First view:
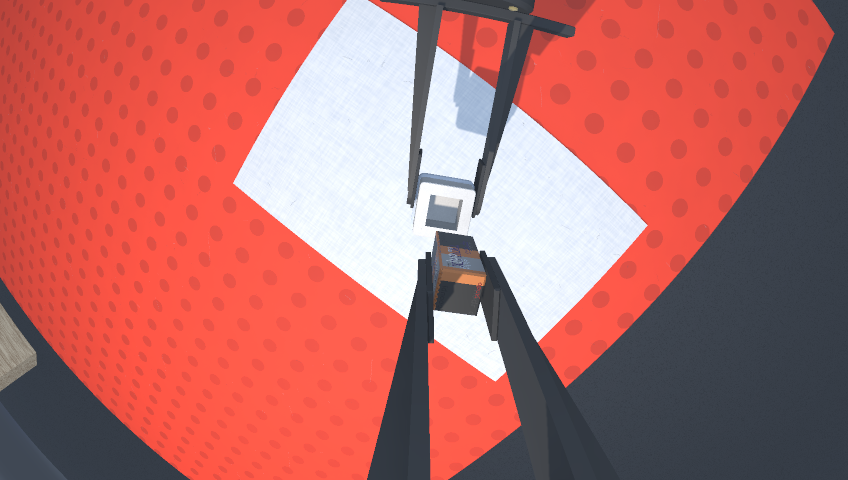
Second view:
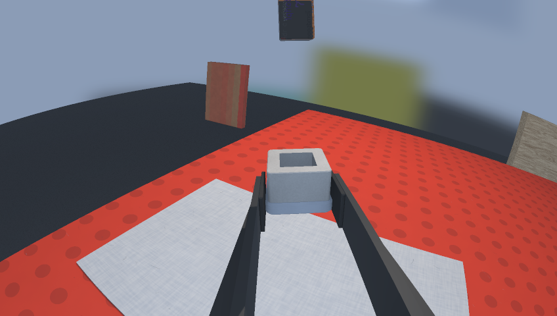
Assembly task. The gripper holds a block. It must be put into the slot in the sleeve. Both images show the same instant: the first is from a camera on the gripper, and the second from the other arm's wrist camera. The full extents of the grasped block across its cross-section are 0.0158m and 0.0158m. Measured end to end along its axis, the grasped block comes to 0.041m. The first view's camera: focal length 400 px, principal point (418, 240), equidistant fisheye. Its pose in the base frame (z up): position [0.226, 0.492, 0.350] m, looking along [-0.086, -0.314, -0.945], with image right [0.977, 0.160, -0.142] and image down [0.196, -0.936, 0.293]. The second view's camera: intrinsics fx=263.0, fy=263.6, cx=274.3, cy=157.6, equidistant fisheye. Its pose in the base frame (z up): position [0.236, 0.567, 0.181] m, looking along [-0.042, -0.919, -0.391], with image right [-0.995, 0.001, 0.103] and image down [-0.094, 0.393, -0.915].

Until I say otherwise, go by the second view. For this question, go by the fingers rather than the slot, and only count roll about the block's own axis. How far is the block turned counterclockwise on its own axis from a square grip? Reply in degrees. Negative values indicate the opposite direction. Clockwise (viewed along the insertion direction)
-11
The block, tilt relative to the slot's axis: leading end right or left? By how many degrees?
0 degrees
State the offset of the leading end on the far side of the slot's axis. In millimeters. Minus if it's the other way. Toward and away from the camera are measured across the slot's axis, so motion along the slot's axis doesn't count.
0
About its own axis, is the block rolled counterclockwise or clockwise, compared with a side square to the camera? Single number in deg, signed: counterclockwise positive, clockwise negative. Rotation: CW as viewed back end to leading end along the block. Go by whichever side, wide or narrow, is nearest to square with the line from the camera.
+5
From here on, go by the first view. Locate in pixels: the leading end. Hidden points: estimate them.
(450, 250)
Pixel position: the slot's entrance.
(443, 212)
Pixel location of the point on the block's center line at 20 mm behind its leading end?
(454, 268)
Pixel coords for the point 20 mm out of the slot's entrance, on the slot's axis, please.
(445, 222)
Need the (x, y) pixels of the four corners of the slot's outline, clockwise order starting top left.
(430, 194), (463, 199), (456, 230), (425, 225)
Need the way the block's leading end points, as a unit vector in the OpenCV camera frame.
[0.01, -0.33, 0.94]
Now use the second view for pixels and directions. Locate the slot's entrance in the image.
(297, 159)
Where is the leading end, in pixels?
(296, 40)
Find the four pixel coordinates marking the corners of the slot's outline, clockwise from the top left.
(279, 153), (312, 152), (317, 165), (279, 167)
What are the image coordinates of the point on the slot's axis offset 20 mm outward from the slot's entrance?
(297, 123)
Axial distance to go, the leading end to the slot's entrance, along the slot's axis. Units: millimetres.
62 mm
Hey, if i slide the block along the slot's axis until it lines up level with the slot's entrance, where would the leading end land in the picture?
(297, 159)
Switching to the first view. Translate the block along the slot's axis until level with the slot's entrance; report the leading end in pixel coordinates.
(443, 212)
